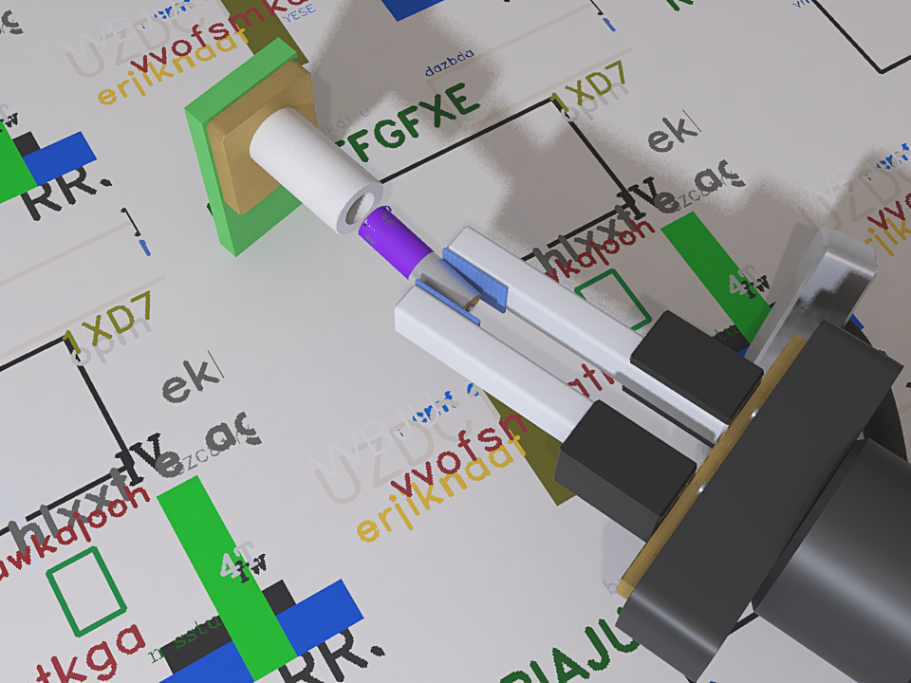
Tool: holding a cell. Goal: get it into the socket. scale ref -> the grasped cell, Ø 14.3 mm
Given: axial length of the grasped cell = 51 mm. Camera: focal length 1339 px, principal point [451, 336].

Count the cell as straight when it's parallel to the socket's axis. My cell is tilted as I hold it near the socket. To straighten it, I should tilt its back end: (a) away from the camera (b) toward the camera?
b
